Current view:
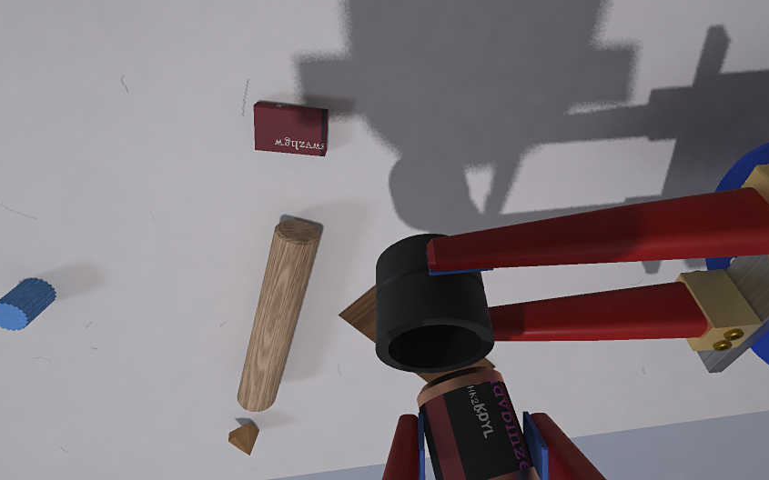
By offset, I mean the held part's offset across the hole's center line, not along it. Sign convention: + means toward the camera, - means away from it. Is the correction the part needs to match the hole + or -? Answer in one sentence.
The correction is +.

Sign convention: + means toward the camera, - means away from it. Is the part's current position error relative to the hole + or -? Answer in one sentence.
The error is -.

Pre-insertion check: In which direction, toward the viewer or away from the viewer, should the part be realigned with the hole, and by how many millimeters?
Toward the viewer, 4 mm

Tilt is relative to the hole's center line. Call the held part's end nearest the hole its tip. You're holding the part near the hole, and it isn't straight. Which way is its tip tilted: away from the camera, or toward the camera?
toward

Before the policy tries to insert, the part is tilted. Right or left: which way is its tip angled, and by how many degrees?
Left, 10 degrees

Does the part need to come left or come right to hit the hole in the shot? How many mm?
Left, 5 mm

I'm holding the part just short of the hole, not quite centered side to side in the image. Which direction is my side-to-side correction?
Leftward.
